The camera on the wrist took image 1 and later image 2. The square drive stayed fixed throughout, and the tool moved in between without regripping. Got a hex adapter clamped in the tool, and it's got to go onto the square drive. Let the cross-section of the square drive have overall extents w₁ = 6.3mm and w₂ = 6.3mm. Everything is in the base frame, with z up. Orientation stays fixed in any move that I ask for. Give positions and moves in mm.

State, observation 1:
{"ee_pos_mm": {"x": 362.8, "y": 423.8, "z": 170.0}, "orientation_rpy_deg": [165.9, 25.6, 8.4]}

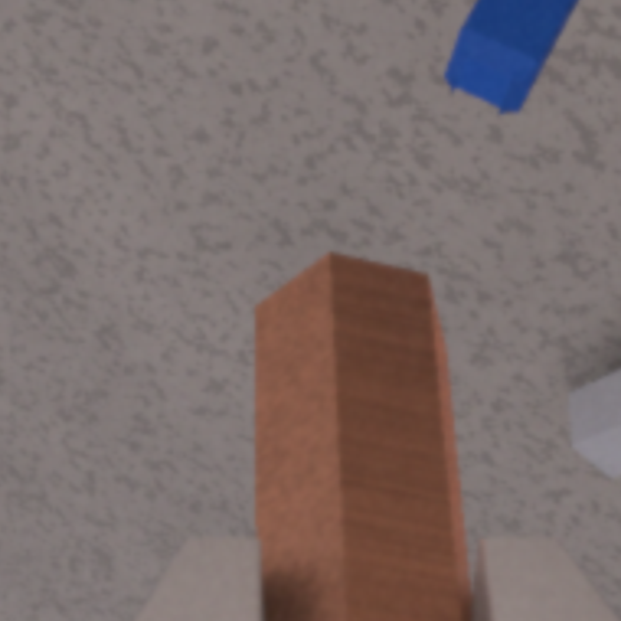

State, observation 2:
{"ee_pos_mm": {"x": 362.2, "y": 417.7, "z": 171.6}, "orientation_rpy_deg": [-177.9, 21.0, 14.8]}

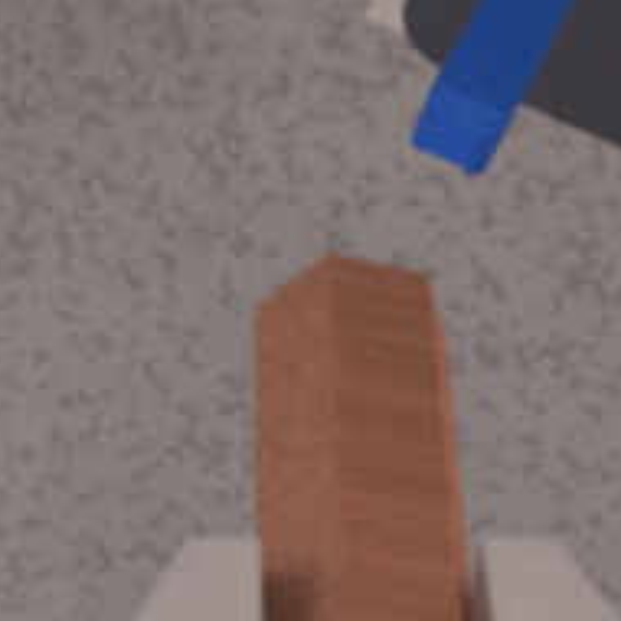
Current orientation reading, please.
[-177.9, 21.0, 14.8]
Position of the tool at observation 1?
{"x": 362.8, "y": 423.8, "z": 170.0}
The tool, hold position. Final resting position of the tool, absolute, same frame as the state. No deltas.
{"x": 362.2, "y": 417.7, "z": 171.6}
